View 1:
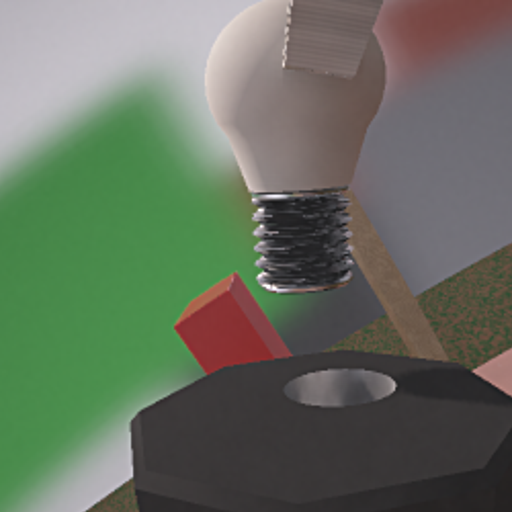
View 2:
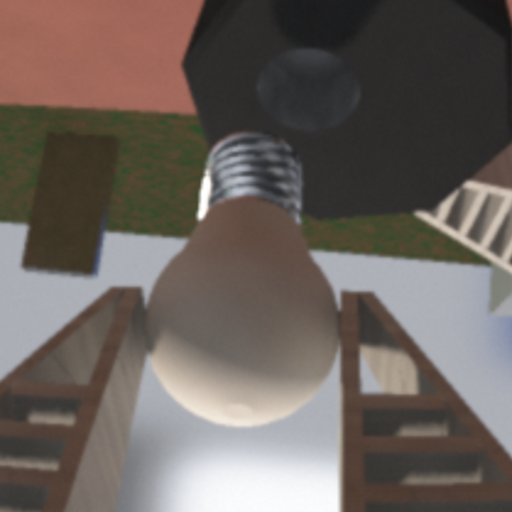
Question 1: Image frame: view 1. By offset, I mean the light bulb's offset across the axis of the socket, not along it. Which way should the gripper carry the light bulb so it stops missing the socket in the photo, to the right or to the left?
It should carry it to the right.
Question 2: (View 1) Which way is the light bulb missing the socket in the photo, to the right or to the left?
It's missing it to the left.
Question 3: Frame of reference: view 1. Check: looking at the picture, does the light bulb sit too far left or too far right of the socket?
Too far left
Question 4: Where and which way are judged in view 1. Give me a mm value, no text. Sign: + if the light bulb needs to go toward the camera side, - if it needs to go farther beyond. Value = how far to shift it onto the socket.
5.6
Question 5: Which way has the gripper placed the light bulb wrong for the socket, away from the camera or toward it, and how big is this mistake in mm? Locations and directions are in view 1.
Away from the camera, 5.6 mm.
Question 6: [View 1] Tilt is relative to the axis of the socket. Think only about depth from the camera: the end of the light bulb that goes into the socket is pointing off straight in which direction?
Away from the camera
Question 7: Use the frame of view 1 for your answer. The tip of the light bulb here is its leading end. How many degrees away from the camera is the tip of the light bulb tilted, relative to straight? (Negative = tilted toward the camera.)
4°
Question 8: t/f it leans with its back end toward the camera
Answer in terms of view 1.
true
